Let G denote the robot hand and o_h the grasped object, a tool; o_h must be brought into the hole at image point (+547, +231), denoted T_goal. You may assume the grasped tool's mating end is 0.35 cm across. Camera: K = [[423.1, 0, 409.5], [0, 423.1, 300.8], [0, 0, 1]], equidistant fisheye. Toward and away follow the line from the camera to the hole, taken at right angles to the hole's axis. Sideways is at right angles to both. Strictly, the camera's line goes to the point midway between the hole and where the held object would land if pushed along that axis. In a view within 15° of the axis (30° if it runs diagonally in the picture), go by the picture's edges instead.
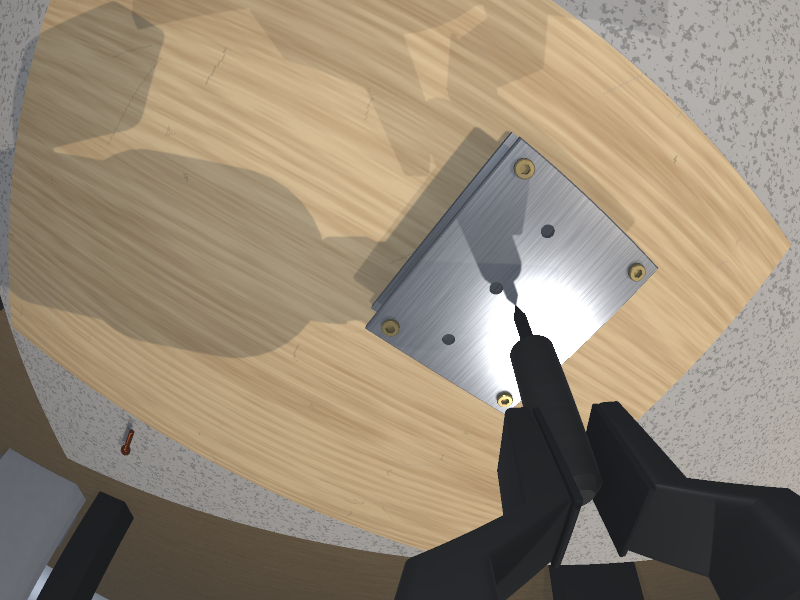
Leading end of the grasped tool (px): (515, 306)
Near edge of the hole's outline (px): (545, 225)
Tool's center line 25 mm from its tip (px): (536, 367)
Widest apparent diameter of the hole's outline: 14 px
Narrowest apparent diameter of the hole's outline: 13 px
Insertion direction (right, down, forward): [0.07, -0.47, 0.88]
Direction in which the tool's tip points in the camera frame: [0.00, -0.56, 0.83]

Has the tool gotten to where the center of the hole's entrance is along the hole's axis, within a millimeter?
Yes
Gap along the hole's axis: 0.2 mm
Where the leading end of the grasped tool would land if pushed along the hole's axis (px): (515, 305)
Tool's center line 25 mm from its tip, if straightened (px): (531, 358)

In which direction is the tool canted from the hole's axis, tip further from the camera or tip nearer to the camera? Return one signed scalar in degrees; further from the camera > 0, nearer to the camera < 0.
-7

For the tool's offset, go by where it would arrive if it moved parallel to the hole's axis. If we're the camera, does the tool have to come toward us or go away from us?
toward us

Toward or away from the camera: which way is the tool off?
Away from the camera
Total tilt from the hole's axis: 7°
